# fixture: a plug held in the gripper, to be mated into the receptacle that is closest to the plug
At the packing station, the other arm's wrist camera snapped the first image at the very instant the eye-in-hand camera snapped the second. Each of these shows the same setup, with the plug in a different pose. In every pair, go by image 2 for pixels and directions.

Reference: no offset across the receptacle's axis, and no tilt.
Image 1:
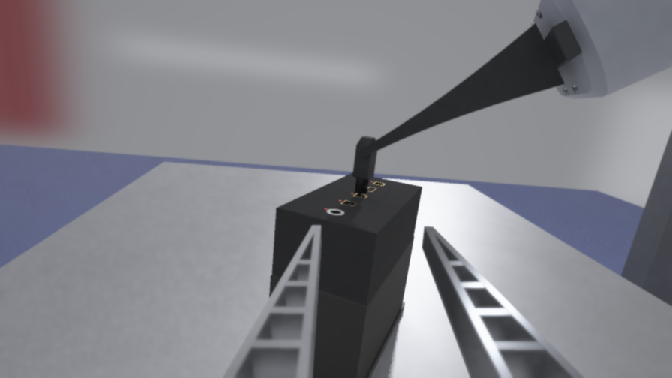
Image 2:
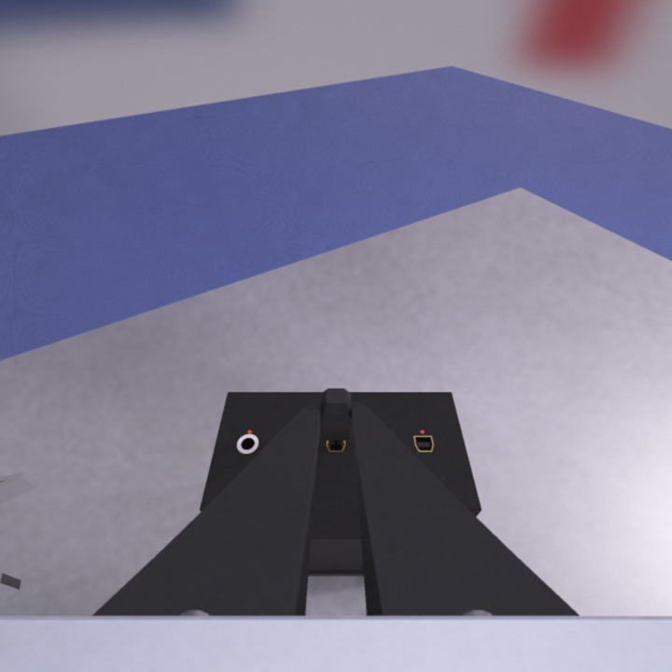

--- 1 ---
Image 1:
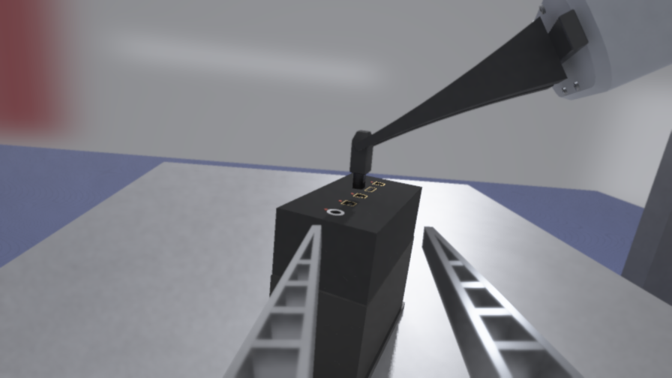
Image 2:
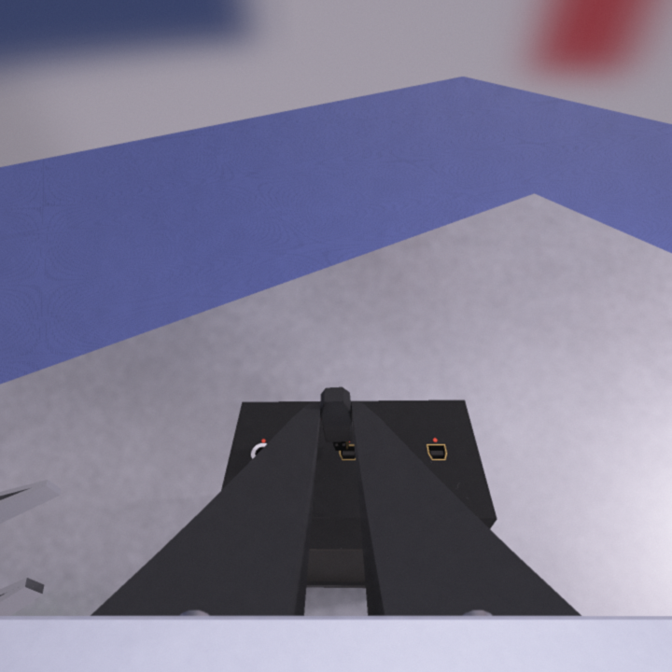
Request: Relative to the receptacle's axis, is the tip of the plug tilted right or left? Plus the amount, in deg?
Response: 2° right
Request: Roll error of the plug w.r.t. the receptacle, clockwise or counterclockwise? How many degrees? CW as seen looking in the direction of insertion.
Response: 1° counterclockwise
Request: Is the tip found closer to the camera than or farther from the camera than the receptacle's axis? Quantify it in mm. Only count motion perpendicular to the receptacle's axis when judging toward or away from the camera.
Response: 1 mm farther
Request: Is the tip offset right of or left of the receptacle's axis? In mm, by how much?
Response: 4 mm left
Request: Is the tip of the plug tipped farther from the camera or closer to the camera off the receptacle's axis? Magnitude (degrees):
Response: 2° closer
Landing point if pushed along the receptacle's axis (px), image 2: [341, 450]
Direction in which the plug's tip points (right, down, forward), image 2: [0.09, 0.73, 0.68]
